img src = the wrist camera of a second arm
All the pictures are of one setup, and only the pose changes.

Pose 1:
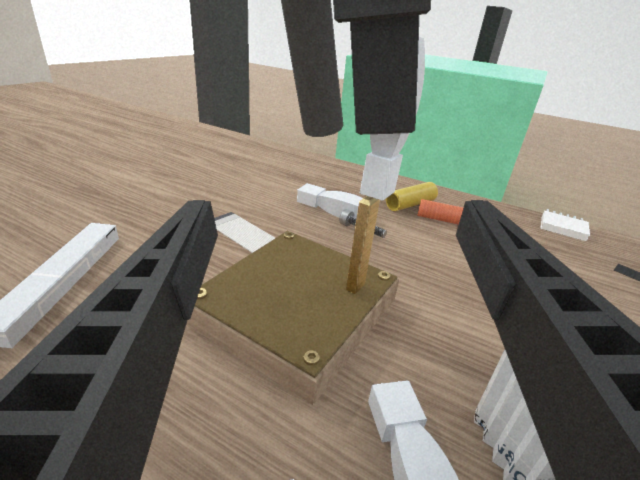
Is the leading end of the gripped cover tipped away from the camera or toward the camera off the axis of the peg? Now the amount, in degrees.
toward, 5.4°
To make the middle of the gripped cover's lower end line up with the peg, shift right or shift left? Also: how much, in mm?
left, 2.6 mm
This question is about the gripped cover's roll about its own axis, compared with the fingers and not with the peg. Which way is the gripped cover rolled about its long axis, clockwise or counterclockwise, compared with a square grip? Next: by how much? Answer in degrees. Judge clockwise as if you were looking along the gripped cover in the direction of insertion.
clockwise, 18.0°
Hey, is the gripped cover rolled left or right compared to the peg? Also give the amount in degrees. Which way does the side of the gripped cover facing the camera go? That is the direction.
right, 3.8°
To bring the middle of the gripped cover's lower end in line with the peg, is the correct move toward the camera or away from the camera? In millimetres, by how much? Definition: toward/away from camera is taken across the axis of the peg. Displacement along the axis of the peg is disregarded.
toward, 2.2 mm
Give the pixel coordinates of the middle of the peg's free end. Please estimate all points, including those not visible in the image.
(370, 196)
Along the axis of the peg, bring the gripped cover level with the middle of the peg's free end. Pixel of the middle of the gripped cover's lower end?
(376, 195)

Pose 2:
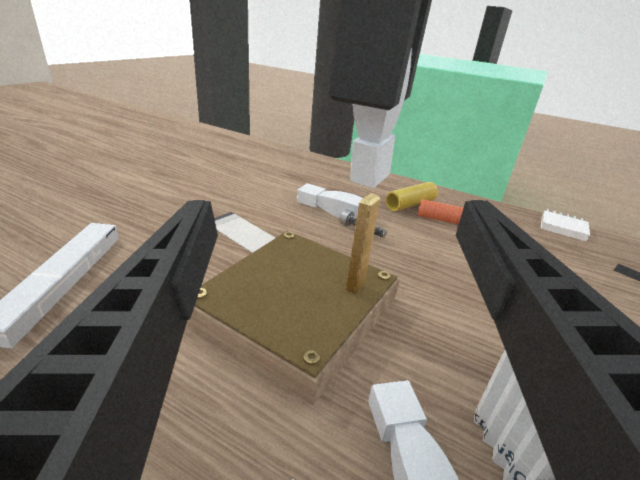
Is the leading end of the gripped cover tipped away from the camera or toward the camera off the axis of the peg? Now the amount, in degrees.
away, 4.9°
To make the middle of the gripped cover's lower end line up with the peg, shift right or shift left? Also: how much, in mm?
right, 1.4 mm
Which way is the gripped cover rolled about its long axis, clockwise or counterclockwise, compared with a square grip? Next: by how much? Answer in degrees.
clockwise, 13.6°
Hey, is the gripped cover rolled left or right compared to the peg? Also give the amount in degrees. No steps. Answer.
0.0°
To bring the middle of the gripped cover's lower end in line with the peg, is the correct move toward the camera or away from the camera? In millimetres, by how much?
away, 3.8 mm
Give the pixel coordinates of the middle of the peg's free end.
(370, 196)
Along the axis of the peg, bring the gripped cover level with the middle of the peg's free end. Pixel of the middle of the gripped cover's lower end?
(366, 200)

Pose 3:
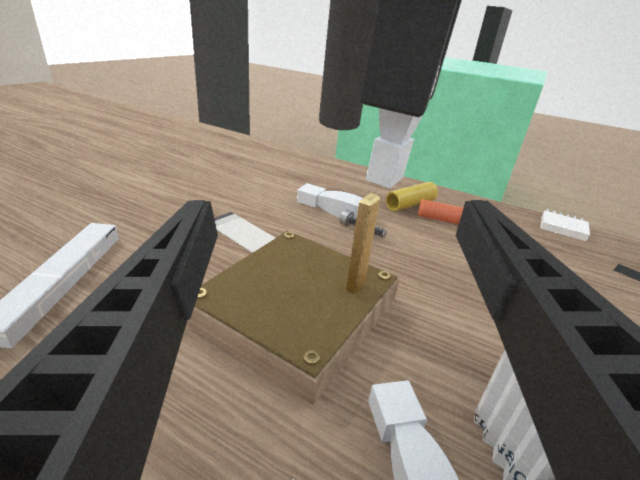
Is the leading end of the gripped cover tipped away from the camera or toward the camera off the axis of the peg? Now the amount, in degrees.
away, 1.3°
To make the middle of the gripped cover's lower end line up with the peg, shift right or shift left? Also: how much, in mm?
left, 4.5 mm
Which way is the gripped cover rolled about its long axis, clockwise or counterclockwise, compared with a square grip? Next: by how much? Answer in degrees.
clockwise, 11.4°
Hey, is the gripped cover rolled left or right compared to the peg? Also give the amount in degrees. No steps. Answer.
right, 2.3°
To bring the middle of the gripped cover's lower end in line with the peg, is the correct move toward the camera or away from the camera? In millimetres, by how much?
away, 2.2 mm
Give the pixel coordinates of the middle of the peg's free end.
(370, 196)
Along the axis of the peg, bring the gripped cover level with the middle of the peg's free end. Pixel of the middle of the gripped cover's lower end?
(380, 200)

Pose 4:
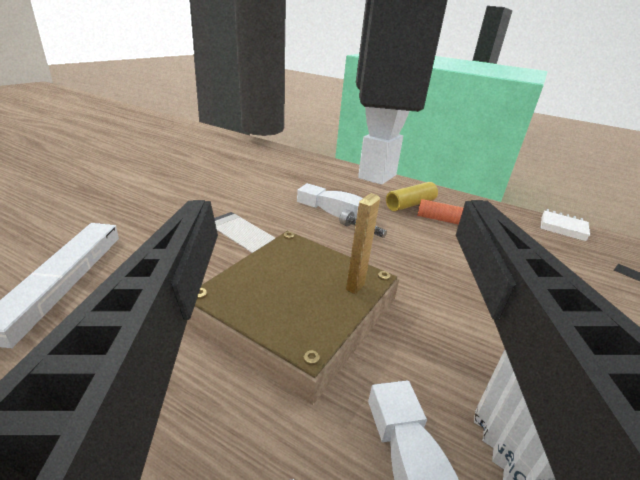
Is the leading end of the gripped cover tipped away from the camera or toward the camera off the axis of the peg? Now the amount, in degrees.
toward, 2.2°
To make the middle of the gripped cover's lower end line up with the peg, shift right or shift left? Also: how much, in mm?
left, 1.5 mm
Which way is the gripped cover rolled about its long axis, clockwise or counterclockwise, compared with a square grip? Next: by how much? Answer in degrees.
clockwise, 29.7°
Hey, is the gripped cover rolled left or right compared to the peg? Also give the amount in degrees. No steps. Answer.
right, 1.0°
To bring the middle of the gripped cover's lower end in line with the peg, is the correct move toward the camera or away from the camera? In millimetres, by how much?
away, 0.9 mm
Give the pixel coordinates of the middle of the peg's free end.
(370, 196)
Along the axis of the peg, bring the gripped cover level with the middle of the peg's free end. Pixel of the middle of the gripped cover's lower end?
(373, 198)

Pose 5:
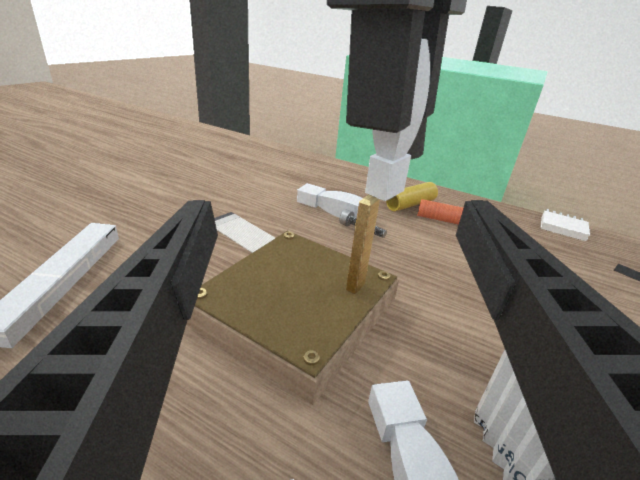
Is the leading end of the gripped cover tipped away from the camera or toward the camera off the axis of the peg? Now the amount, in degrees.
away, 1.9°
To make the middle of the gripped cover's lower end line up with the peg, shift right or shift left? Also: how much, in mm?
left, 5.7 mm
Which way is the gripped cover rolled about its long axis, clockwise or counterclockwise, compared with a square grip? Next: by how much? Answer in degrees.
clockwise, 10.1°
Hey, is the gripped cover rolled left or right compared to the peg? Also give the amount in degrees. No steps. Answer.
left, 9.4°
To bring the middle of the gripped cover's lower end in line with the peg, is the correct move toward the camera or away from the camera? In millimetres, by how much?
toward, 6.5 mm
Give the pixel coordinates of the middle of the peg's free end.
(370, 196)
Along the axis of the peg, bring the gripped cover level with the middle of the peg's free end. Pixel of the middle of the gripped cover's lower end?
(384, 192)
